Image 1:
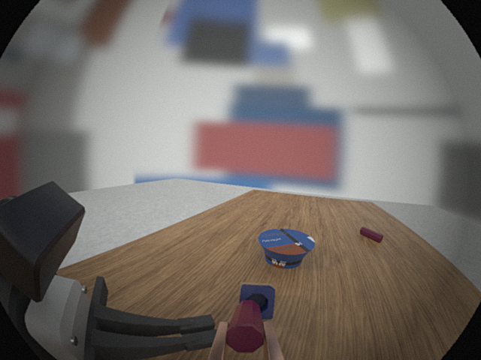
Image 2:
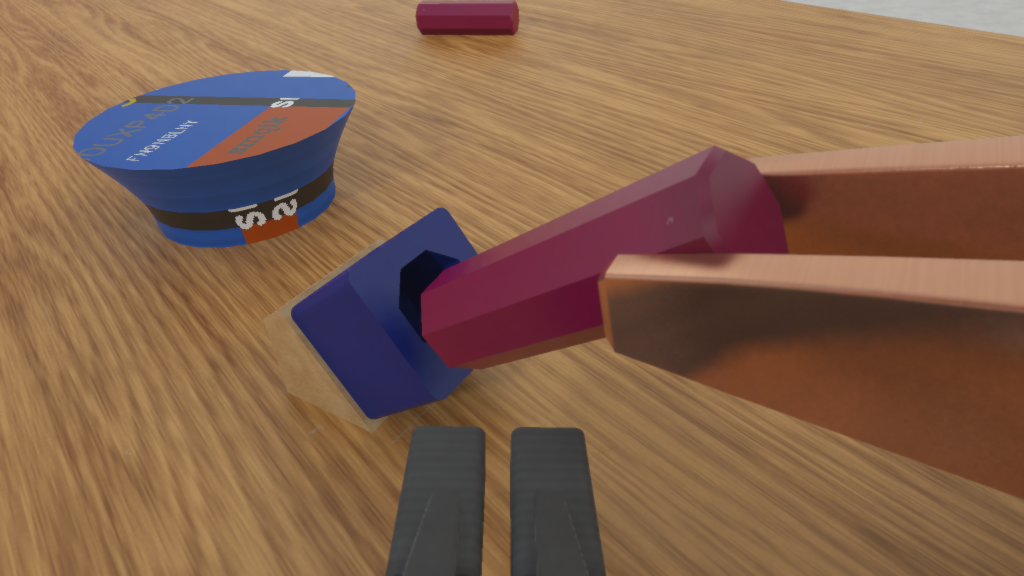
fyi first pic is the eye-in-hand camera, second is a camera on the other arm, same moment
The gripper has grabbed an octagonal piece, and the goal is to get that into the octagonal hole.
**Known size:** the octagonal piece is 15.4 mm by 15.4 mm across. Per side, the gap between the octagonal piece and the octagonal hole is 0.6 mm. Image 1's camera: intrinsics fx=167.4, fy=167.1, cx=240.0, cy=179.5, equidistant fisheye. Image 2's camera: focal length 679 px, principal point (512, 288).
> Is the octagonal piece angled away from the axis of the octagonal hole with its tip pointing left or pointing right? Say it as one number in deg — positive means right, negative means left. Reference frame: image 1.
2

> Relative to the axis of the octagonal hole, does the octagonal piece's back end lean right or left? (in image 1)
Left

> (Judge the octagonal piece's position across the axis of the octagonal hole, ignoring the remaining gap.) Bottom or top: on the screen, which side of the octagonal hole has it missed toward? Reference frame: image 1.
bottom

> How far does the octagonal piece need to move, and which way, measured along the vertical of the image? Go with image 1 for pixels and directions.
3 mm toward the top

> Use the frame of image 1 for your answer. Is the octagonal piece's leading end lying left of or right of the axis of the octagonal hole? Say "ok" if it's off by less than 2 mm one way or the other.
Left

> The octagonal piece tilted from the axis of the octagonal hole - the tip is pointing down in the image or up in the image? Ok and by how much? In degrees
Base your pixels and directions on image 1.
Up, 2°
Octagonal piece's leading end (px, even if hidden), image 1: (248, 309)
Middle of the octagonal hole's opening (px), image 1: (256, 303)
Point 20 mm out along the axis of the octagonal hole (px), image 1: (258, 310)
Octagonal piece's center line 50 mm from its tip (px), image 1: (245, 338)
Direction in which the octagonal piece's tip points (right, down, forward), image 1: [0.07, 0.48, 0.88]
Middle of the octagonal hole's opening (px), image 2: (441, 298)
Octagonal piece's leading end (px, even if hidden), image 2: (459, 320)
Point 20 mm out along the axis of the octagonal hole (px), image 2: (516, 262)
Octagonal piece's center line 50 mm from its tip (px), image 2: (741, 220)
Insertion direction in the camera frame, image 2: [-0.64, 0.28, 0.71]
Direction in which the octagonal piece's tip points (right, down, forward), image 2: [-0.64, 0.24, 0.73]
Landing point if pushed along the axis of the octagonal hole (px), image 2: (429, 333)
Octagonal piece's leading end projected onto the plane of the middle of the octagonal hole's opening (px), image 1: (247, 307)

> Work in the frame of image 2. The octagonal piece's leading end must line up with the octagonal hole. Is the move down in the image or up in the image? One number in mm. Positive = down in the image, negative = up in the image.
-5
